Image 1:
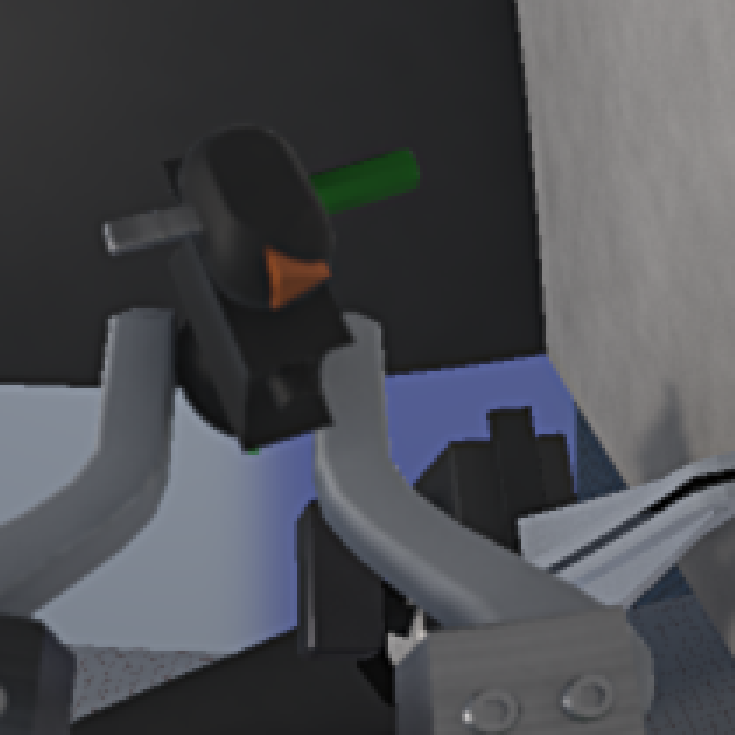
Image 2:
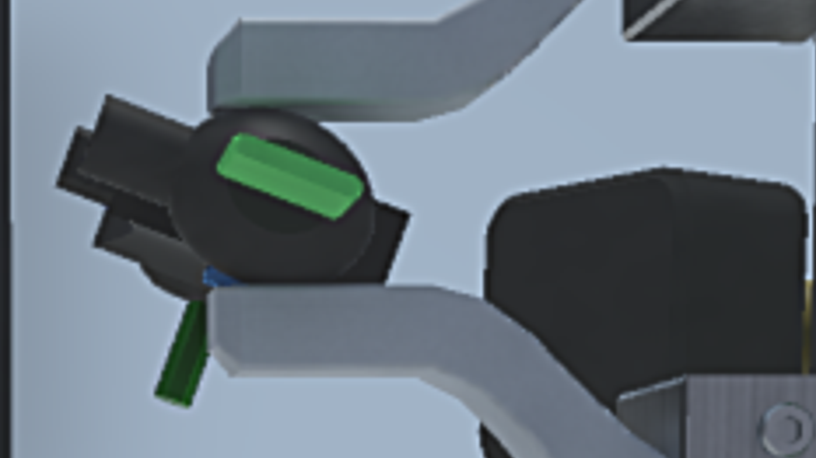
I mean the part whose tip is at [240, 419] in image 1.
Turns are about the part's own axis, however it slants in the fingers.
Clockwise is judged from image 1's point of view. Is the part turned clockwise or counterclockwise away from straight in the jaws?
Counterclockwise

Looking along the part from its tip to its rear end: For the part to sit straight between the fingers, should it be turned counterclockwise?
Yes

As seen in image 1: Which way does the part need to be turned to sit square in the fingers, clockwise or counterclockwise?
Clockwise

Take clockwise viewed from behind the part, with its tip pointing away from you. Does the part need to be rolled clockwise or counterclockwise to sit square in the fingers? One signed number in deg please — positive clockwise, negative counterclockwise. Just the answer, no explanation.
+21
